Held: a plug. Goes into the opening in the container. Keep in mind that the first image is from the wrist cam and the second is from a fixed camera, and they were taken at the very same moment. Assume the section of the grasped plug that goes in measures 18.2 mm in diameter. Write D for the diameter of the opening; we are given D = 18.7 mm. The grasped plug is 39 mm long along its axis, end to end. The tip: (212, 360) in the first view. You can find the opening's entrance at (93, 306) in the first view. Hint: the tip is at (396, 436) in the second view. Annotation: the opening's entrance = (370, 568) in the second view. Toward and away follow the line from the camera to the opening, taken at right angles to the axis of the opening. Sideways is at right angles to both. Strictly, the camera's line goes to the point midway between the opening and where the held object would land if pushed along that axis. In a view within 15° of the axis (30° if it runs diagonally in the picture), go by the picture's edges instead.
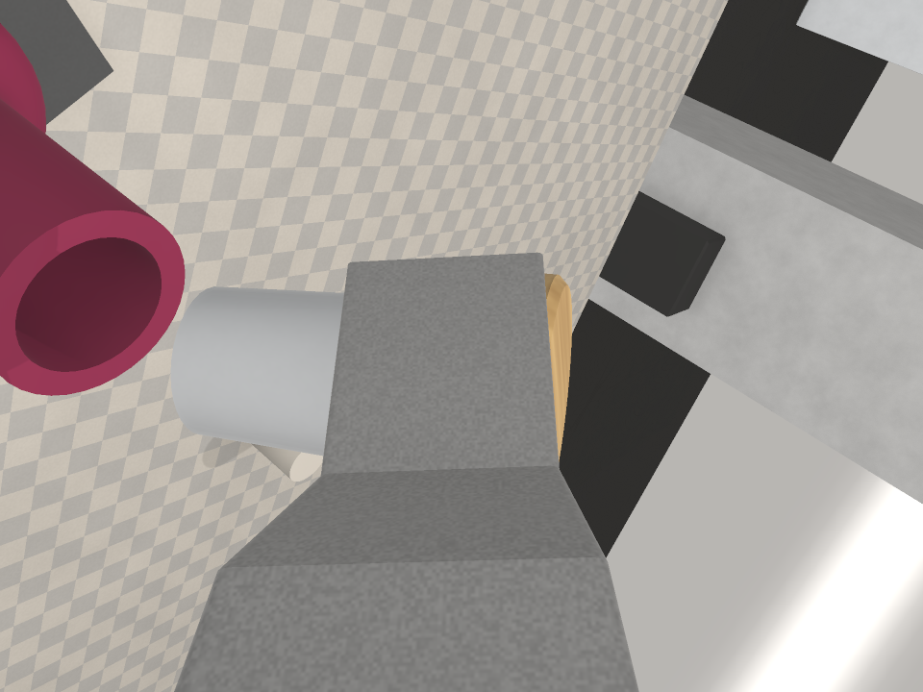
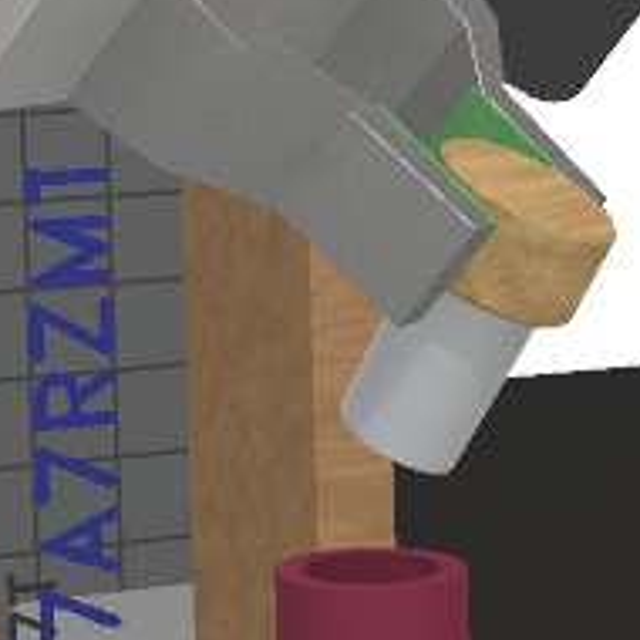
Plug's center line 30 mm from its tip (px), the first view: (470, 389)
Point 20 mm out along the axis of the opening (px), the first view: (193, 396)
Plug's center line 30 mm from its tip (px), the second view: (499, 245)
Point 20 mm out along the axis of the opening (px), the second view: (366, 419)
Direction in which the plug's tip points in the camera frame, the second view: [-0.42, 0.86, 0.29]
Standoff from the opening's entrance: 18.0 mm
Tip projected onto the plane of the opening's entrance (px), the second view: (400, 571)
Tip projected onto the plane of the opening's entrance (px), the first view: (122, 283)
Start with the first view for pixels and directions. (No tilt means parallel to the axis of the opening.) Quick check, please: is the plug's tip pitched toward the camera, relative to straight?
Yes
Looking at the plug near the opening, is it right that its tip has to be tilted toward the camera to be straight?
No
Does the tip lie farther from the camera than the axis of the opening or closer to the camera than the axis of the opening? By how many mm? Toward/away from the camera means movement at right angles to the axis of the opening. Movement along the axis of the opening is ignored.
Farther, 0.6 mm
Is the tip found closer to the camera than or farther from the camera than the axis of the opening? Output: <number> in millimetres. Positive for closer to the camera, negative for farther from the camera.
-0.6
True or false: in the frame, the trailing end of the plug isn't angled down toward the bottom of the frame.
True
